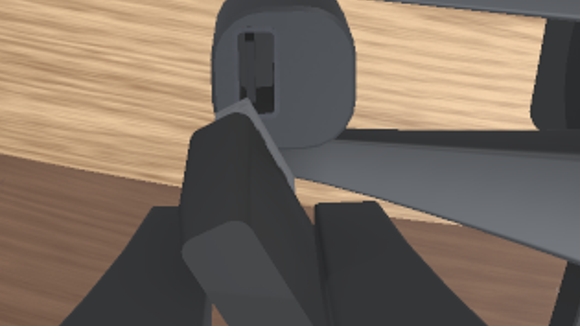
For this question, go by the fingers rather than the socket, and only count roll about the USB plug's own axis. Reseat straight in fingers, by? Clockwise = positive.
+26.8°
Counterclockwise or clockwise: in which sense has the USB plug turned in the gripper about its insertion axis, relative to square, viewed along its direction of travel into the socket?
Counterclockwise
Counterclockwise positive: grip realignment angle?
-26.8°
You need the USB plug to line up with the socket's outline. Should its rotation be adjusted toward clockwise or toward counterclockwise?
It should be adjusted toward clockwise.
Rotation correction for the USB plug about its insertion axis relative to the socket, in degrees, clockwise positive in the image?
+26.8
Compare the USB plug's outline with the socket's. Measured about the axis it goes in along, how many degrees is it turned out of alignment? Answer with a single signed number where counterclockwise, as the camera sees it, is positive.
+26.8 degrees
